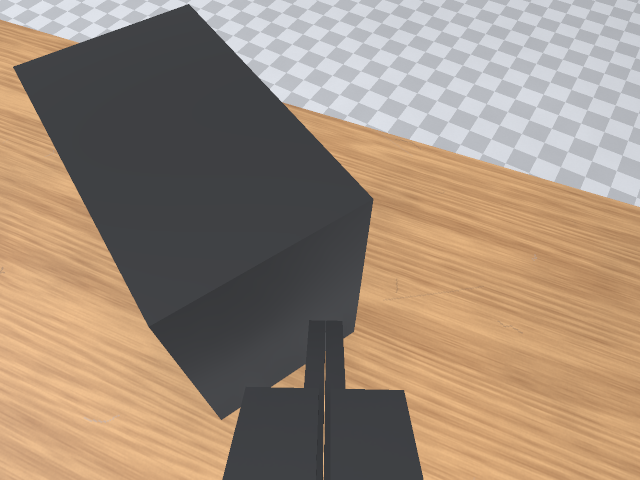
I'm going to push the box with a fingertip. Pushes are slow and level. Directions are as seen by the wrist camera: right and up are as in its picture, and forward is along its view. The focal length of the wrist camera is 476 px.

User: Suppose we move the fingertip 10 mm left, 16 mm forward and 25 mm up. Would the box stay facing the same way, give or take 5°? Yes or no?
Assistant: No

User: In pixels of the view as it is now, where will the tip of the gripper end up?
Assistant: (289, 257)

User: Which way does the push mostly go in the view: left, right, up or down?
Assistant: up

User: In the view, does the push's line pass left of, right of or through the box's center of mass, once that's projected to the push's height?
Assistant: Right of it

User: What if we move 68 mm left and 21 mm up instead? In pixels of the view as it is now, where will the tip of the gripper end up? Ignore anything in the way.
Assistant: (61, 277)
